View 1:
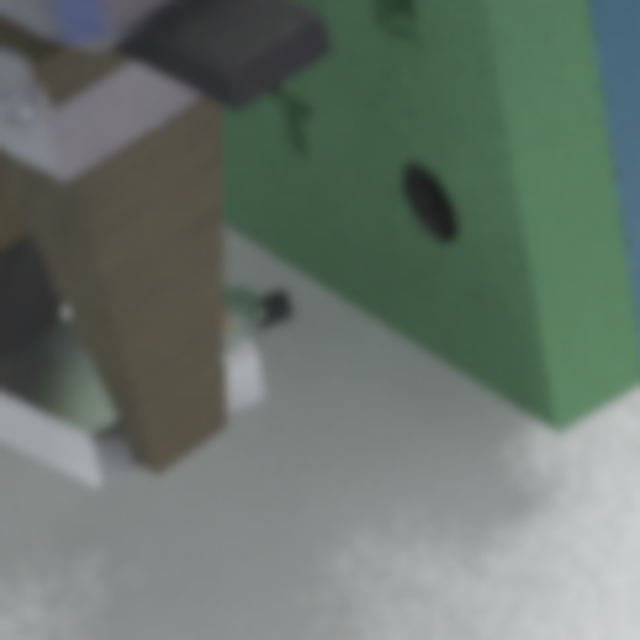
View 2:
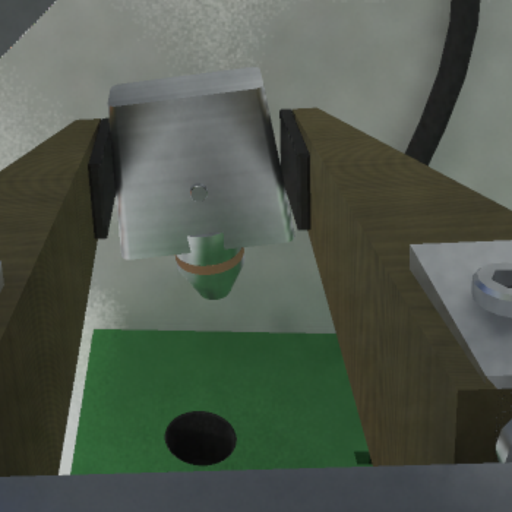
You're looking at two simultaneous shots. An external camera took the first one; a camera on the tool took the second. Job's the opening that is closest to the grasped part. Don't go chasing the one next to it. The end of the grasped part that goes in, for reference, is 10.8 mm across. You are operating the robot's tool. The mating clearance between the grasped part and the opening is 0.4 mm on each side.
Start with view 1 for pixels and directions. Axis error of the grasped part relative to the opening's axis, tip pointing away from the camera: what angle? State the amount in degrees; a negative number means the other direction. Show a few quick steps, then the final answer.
If it were straight, the grasped part would be seen about 66° from end-on
It's seen about 58° from end-on
Its tail end leans 66 - 58 = 8° toward the camera, so its tip points away from the camera
So: +8
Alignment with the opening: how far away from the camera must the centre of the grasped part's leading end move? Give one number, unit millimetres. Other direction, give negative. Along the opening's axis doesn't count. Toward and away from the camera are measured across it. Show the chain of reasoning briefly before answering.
View 1: tip at (249, 303), opening at (429, 202)
View 2: tip at (215, 289), opening at (200, 437)
Let g be the gap along the axis, d the offset away from view 1's camera, and s the offset downward in view 1
s ≈ 0.6 mm
In view 1 it looks 26.5 mm out along the axis: 0.9 g + 0.44 d = 26.5
In view 2 it looks 1.7 mm across the axis (right is positive): 0.77 d - 0.64 s = 1.7
Solving: g = 28.1 mm, d = 2.7 mm
So: -2.7
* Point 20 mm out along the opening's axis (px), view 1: (307, 268)
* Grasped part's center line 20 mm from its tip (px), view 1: (133, 375)
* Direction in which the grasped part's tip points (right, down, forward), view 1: [0.56, -0.45, 0.70]
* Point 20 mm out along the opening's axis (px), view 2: (203, 340)
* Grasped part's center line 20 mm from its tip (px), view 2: (199, 182)
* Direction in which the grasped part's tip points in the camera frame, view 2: [0.15, 0.91, 0.39]
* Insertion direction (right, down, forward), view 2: [0.00, 0.94, 0.35]
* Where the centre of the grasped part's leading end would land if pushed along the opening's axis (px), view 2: (210, 428)
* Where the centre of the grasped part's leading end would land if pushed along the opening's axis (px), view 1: (424, 211)
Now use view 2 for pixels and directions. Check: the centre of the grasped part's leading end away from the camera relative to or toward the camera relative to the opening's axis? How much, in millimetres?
Away, 2.2 mm
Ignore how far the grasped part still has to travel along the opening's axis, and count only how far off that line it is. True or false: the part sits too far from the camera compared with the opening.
True
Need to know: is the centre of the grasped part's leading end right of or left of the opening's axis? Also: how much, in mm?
Right, 1.7 mm
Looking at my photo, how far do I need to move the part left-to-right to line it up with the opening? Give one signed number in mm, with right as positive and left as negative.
-1.7 mm
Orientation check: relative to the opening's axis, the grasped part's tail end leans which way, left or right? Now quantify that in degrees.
Left, 8°
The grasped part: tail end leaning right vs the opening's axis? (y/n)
No
